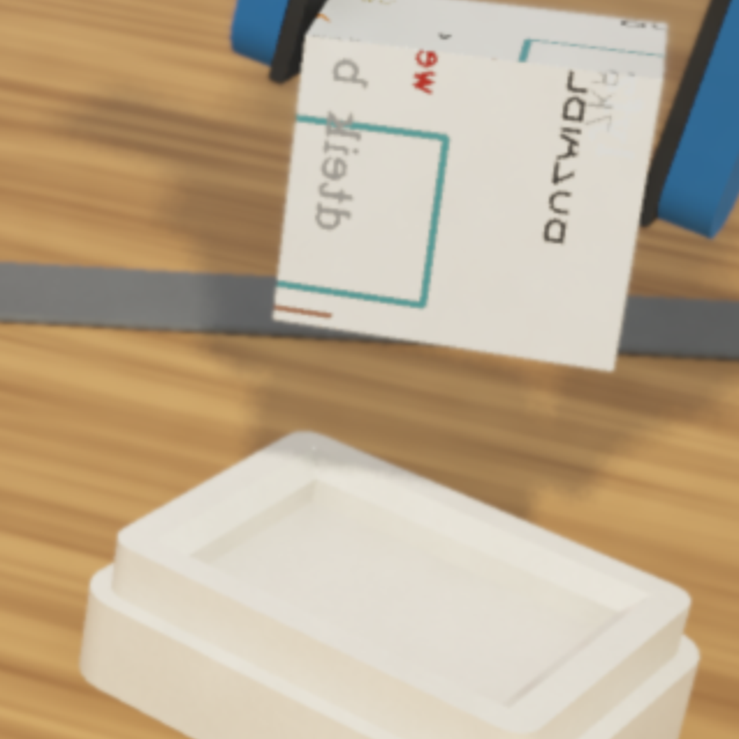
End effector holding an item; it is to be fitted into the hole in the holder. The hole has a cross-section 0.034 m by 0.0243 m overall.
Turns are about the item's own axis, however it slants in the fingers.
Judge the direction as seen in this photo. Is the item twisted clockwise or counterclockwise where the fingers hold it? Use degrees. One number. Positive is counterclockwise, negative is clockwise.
14.3
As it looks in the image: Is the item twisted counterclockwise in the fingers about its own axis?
yes
